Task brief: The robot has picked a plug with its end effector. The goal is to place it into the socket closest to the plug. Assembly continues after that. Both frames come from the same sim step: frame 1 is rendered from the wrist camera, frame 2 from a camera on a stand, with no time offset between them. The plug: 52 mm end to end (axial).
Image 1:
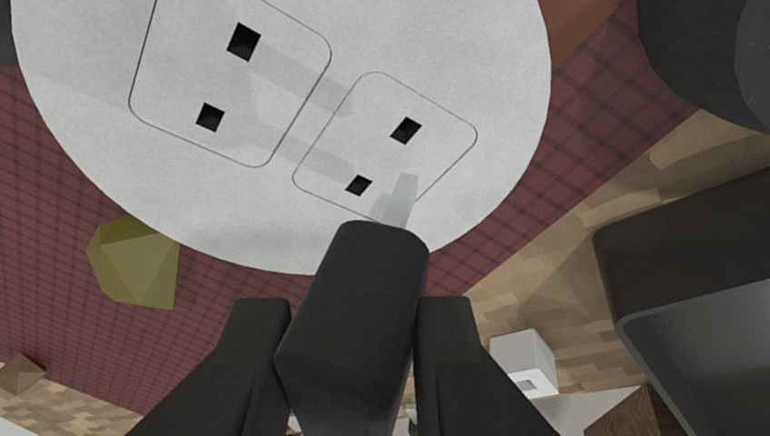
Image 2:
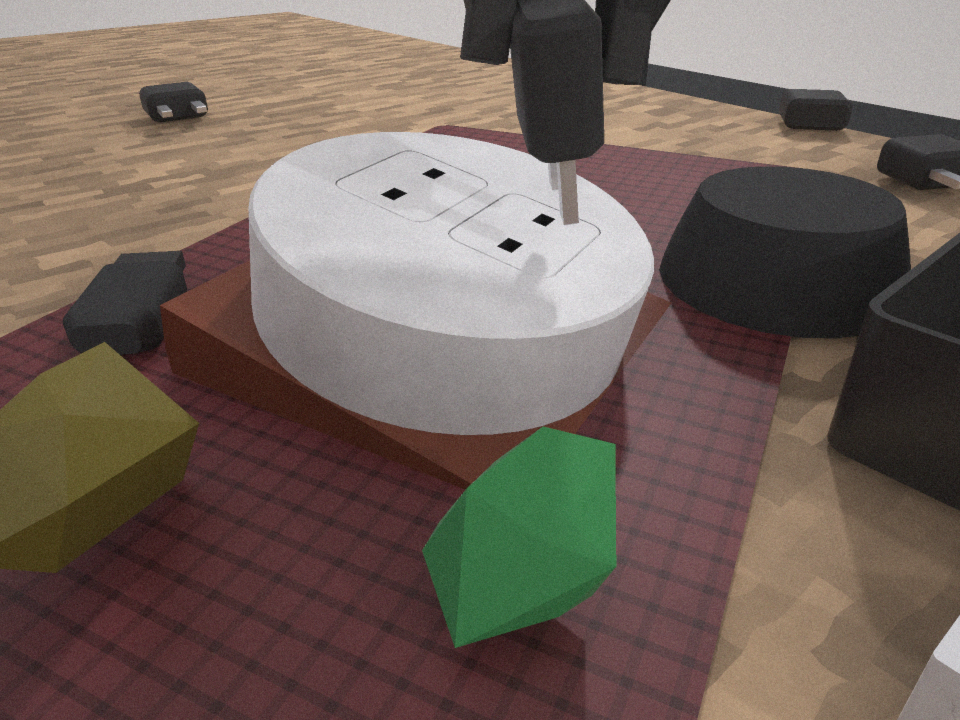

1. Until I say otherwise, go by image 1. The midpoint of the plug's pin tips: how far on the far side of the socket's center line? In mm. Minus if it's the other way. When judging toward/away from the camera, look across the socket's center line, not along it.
6

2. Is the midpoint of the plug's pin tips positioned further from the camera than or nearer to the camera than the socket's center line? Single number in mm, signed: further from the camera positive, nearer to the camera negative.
6

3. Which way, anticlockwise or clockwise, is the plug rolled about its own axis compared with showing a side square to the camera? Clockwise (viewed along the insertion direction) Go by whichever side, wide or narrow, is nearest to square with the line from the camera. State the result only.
Anticlockwise

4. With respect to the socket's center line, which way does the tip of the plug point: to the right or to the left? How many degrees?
Right, 17°

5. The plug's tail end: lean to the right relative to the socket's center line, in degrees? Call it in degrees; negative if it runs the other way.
-17

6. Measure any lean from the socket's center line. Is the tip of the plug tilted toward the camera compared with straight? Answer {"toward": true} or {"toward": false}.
{"toward": false}

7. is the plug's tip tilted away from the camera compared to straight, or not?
yes

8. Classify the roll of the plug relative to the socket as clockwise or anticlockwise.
Anticlockwise

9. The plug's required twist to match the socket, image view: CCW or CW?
CW

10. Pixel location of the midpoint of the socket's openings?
(380, 160)

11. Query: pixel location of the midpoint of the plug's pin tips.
(407, 216)

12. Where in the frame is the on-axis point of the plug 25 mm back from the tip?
(377, 298)

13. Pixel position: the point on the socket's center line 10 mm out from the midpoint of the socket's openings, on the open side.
(380, 187)

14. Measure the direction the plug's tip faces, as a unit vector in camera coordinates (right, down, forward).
[0.29, -0.70, 0.66]

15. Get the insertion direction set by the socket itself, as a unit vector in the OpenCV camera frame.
[-0.01, -0.75, 0.66]

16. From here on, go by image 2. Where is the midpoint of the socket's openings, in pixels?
(527, 232)

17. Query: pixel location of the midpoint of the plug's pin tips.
(563, 202)

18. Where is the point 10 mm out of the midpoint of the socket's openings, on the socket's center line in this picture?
(534, 201)

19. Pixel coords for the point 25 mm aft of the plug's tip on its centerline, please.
(557, 113)

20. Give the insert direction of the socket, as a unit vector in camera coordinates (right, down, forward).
[-0.17, 0.77, 0.61]

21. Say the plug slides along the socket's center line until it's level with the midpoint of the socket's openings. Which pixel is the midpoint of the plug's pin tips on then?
(551, 245)

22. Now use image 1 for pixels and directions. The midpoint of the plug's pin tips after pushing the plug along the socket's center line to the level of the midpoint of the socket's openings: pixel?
(405, 177)

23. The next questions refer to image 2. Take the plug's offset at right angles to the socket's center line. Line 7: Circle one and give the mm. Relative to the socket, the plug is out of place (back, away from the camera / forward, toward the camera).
Forward, toward the camera, 4 mm

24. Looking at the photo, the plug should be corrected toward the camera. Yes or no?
No
